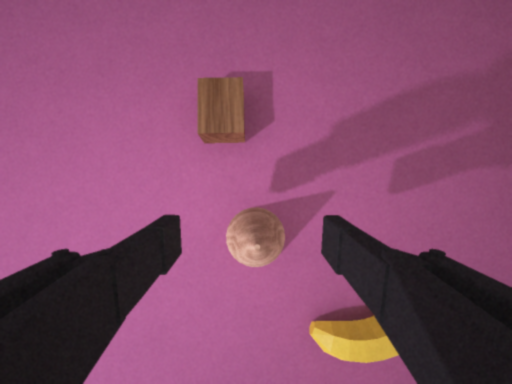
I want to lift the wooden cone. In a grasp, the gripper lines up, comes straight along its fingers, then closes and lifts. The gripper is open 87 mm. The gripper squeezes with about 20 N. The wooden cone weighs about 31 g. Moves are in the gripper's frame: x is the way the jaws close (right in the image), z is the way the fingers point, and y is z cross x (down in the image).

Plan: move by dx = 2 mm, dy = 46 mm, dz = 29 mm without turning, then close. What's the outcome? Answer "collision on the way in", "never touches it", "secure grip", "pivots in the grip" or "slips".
never touches it

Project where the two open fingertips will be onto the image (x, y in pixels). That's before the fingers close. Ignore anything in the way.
(198, 277) and (308, 276)

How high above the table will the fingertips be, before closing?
28 mm

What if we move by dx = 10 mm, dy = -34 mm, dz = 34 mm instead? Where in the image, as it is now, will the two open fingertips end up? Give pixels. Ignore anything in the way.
(208, 175) and (323, 176)

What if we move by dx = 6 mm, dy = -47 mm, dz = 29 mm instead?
(199, 157) and (320, 158)

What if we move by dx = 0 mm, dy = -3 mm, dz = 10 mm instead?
(186, 224) and (317, 225)

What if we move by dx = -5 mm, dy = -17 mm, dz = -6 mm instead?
(167, 210) and (318, 210)

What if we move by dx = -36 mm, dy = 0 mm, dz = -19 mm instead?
(100, 247) and (265, 247)

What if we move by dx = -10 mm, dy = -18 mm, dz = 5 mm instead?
(166, 204) and (304, 205)

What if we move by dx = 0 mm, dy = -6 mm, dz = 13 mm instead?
(187, 219) and (316, 219)
